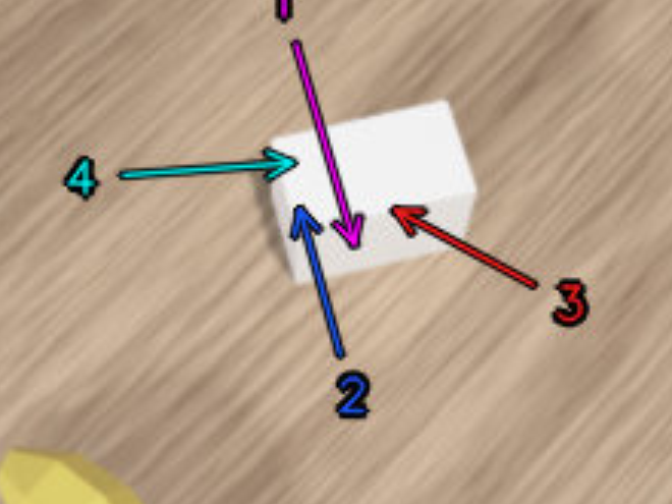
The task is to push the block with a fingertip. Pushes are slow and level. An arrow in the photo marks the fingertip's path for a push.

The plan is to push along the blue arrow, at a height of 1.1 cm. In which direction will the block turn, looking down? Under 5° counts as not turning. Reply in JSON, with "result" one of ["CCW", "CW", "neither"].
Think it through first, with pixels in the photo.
The push goes from (340, 354) to (299, 209).
In the photo, it goes mostly up.
The center of mass is at (369, 194). Projected to the push's height, it's at (368, 204).
The push's line passes left of the center of mass.
Pushing up, left of the center of mass, turns it clockwise.
Answer: {"result": "CW"}
